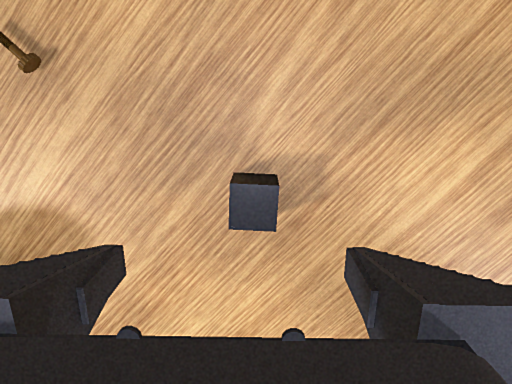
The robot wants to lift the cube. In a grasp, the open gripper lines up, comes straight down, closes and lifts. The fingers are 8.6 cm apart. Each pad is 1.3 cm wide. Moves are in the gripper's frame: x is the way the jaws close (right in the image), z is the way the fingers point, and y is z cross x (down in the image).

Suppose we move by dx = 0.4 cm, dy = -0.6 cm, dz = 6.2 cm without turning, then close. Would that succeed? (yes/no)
yes

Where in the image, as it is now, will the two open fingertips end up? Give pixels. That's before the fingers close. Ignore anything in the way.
(175, 197) and (325, 198)

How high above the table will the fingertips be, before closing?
2.2 cm
